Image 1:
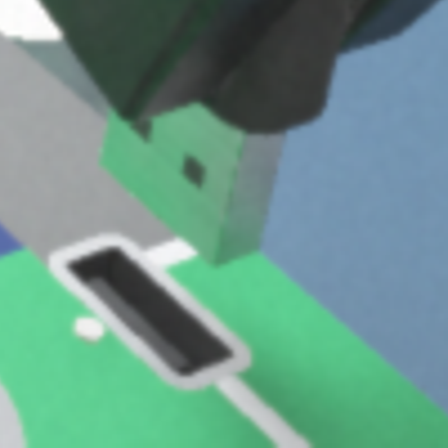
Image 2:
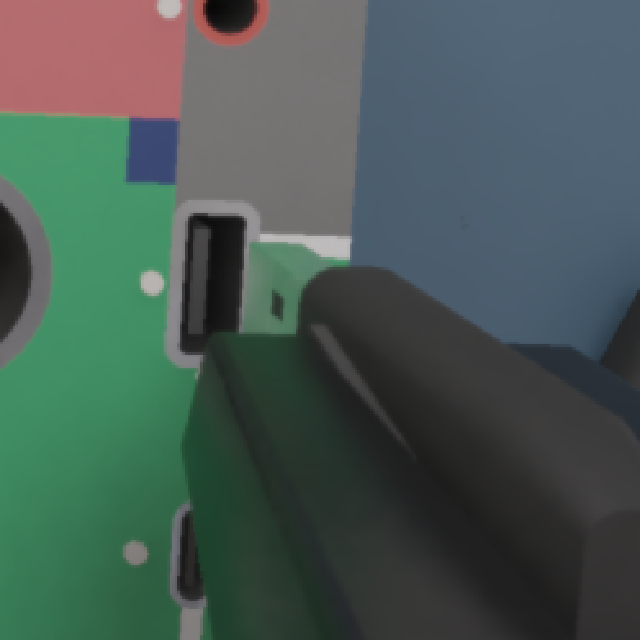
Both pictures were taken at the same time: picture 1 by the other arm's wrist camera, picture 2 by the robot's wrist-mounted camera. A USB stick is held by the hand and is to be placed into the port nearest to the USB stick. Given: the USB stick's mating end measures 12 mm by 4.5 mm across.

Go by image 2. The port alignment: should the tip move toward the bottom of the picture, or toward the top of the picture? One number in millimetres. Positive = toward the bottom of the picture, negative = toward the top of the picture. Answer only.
0.4

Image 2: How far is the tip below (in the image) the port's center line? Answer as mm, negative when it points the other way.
-0.4

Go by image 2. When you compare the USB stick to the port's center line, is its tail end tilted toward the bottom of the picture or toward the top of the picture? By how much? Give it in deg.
down, 1 degree

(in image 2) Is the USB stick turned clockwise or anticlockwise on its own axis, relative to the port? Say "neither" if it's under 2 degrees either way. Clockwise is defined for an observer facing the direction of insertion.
neither

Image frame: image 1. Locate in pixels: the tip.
(176,208)

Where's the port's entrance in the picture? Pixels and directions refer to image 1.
(147,309)

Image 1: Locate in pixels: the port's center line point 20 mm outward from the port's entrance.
(194,62)

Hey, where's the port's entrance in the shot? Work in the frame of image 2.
(212,284)

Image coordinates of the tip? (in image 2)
(270,311)

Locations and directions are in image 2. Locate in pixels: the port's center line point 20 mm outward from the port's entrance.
(327,379)

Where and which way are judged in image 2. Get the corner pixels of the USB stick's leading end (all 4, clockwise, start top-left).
(248,239), (303,241), (291,382), (237,380)

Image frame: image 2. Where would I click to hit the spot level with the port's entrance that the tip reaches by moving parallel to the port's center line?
(230,280)

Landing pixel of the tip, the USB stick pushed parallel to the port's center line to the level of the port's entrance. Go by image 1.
(159,298)
